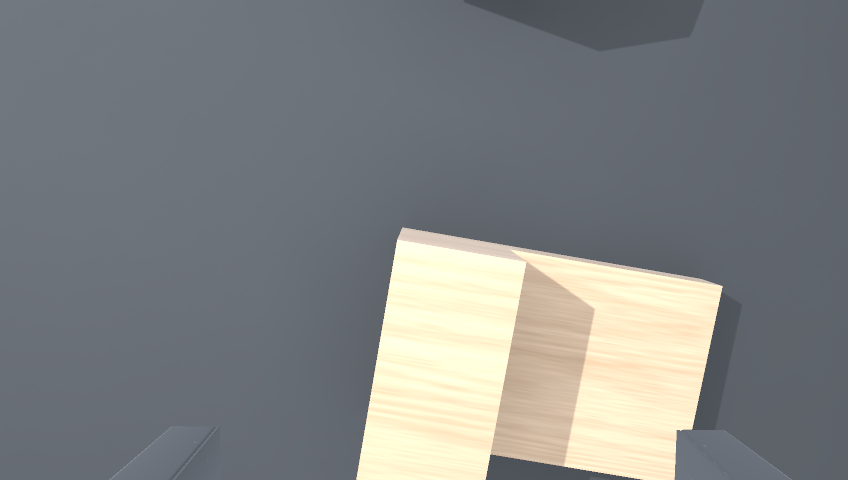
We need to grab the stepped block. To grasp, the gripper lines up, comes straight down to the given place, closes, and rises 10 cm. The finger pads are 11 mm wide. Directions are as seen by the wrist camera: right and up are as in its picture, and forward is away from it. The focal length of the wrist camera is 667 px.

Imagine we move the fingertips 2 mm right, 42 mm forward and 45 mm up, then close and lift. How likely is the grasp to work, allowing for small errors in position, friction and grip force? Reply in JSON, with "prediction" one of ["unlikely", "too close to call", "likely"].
{"prediction": "too close to call"}

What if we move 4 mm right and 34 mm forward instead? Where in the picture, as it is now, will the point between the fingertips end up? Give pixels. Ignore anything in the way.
(459, 411)
